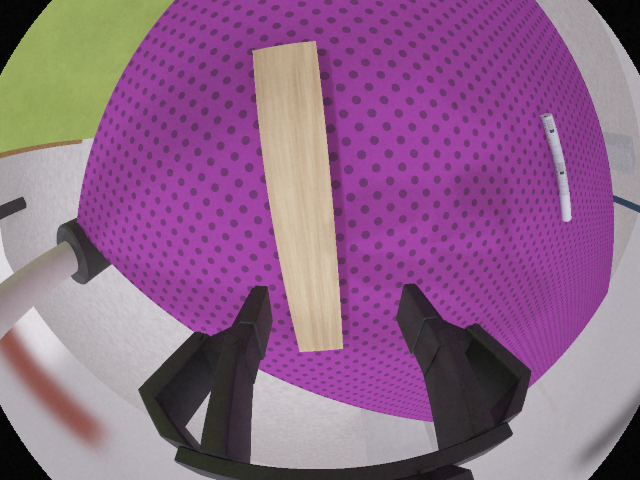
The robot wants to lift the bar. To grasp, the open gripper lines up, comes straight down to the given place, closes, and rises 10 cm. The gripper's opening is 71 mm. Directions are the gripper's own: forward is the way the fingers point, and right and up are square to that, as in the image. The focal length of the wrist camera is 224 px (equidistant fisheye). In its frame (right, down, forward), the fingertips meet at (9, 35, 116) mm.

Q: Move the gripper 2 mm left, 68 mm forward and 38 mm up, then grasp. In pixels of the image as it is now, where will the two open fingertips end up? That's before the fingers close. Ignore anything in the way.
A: (281, 206) and (375, 206)

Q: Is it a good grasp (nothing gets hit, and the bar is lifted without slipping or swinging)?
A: No
